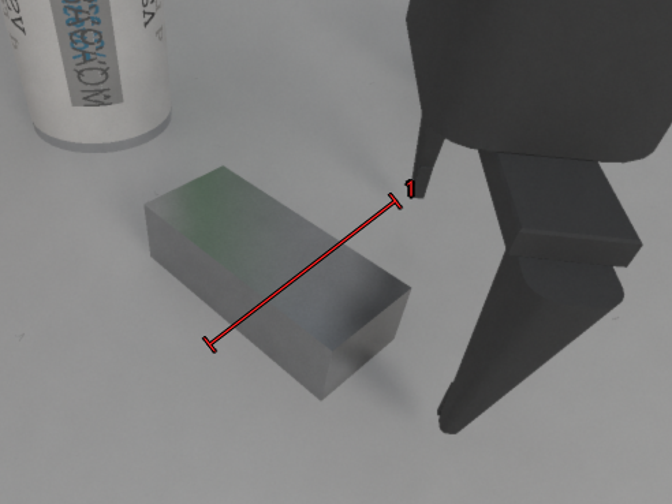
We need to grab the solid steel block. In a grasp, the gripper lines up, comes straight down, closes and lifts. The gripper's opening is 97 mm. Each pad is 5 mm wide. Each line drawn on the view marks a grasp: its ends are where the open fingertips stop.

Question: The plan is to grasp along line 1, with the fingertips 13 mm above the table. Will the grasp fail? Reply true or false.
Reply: false
